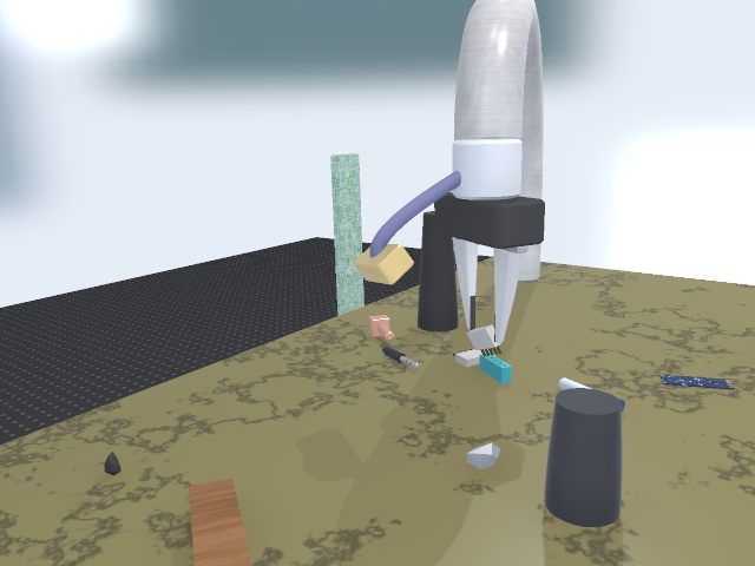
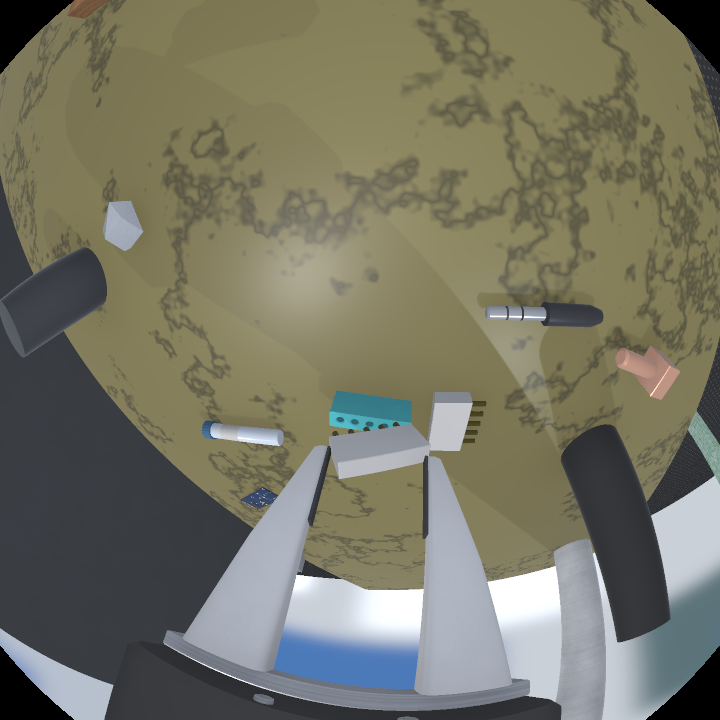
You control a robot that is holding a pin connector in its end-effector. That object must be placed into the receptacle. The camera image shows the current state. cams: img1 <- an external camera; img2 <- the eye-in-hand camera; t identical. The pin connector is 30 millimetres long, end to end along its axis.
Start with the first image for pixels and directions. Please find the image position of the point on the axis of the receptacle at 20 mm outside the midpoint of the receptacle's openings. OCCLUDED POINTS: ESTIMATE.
(495, 341)
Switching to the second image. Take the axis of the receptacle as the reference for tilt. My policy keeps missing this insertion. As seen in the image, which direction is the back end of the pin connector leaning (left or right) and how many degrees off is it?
Right, 21.2 degrees
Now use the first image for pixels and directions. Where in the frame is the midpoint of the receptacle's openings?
(495, 360)
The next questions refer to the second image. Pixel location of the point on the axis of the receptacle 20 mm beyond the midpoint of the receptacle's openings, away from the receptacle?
(364, 454)
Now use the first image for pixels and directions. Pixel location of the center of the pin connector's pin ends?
(492, 354)
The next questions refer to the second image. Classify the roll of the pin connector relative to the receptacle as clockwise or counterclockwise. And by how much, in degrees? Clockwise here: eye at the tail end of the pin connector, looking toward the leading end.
Counterclockwise, 3.6°
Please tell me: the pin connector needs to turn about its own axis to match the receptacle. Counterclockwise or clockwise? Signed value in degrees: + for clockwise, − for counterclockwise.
3.6
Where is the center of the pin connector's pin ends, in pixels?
(366, 429)
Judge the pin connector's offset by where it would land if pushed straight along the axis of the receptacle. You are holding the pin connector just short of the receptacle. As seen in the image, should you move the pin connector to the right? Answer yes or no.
Yes
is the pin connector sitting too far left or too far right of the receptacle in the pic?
too far left
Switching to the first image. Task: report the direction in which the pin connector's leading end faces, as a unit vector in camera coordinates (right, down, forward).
[0.47, 0.88, 0.00]
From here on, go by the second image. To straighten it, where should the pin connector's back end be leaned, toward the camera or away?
It should be leaned away from the camera.
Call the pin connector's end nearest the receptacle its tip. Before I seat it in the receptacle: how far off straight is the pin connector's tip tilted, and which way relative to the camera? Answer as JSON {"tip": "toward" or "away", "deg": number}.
{"tip": "away", "deg": 21.3}
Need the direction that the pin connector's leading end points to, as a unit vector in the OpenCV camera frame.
[-0.27, -0.26, 0.93]
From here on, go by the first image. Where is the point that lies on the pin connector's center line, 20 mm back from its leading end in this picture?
(483, 337)
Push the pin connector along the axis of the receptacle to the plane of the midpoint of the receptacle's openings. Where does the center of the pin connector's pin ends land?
(492, 361)
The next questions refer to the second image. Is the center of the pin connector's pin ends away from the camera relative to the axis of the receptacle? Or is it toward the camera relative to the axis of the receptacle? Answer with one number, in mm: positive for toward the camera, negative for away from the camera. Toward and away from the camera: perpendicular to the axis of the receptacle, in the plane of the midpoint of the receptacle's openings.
4.0
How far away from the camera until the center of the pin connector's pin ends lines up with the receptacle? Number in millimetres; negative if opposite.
4.0
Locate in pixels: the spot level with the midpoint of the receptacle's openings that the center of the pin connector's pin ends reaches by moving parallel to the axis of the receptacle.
(367, 419)
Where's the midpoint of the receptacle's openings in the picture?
(369, 424)
